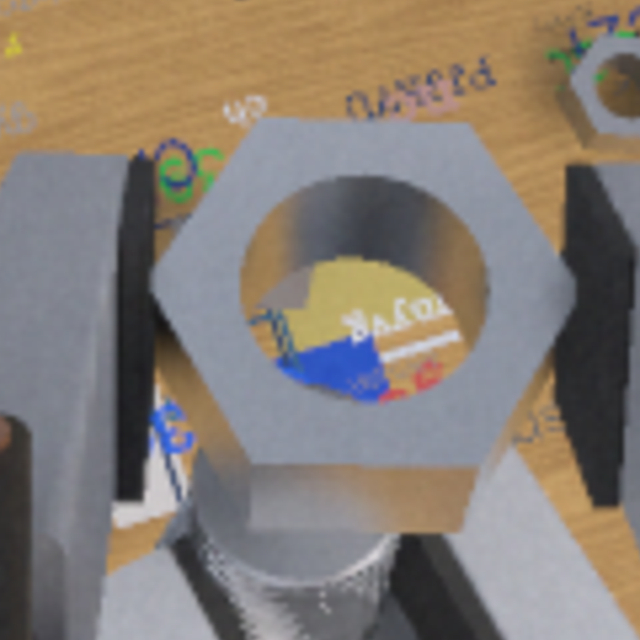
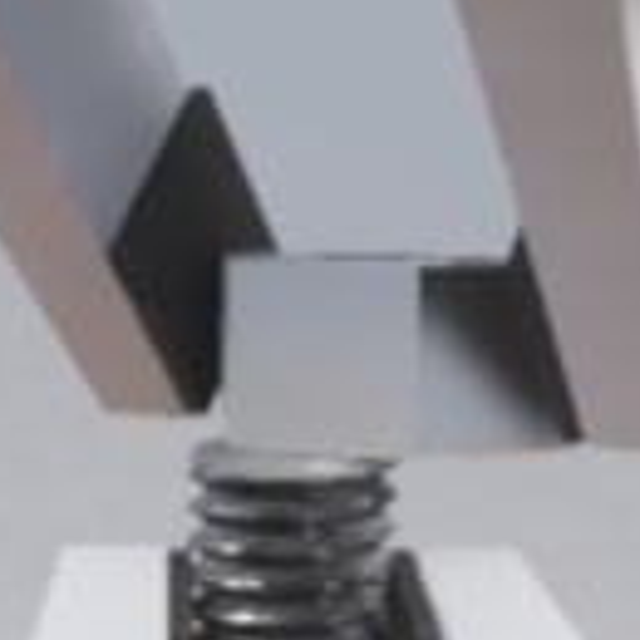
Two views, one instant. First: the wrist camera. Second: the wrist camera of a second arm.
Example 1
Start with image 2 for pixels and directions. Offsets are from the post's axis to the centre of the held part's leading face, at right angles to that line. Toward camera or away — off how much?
6 mm away from the camera.
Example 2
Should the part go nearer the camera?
Yes
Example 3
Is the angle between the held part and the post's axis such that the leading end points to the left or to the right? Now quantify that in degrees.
0°
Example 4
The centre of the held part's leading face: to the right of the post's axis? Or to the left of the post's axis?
right
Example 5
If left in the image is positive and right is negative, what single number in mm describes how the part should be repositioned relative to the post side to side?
+7 mm
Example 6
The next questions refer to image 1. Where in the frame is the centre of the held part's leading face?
[353, 363]
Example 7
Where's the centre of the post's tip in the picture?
[299, 480]
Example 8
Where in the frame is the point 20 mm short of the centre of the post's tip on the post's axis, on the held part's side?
[310, 371]
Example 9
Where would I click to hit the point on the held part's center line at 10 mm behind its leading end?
[361, 307]
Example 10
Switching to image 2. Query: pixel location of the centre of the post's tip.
[292, 447]
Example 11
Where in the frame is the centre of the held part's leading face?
[390, 436]
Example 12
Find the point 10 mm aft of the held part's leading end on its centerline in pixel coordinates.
[394, 305]
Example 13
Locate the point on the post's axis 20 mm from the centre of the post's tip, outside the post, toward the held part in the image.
[298, 172]
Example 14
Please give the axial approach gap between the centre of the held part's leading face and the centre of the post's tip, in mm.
0 mm
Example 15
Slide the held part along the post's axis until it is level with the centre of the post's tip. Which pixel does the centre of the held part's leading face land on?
[390, 438]
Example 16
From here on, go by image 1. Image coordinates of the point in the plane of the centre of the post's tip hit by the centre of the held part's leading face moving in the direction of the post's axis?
[353, 364]
